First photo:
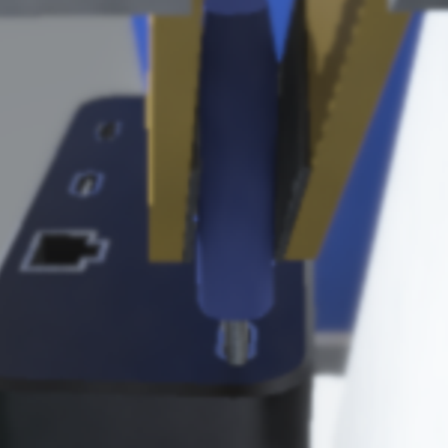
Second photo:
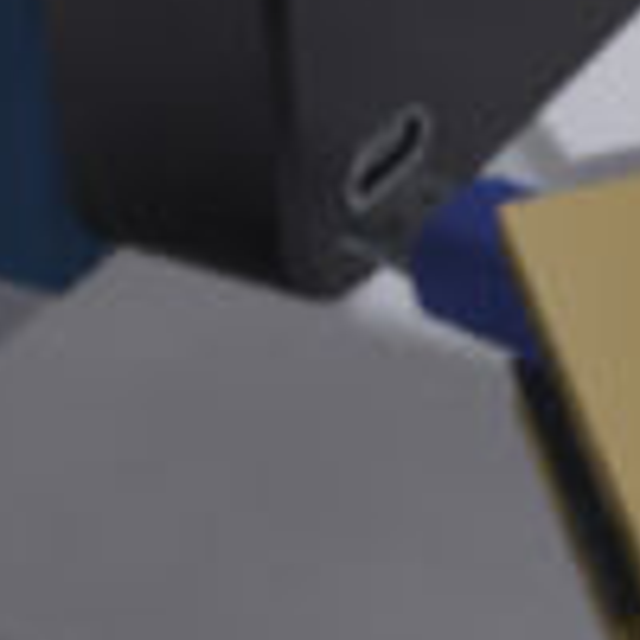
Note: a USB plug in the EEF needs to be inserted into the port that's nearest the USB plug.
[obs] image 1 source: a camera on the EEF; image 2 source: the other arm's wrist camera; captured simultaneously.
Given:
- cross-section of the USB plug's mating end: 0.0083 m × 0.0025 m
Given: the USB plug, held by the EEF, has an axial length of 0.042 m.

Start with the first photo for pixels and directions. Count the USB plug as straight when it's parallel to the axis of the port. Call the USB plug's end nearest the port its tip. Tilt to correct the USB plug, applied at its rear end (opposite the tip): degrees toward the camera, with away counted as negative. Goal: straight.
-10°
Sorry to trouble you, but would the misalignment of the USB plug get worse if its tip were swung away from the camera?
Yes
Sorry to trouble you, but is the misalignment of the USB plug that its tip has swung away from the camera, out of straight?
Yes
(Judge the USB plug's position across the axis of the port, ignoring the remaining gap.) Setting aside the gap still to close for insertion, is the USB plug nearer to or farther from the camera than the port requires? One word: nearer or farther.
nearer
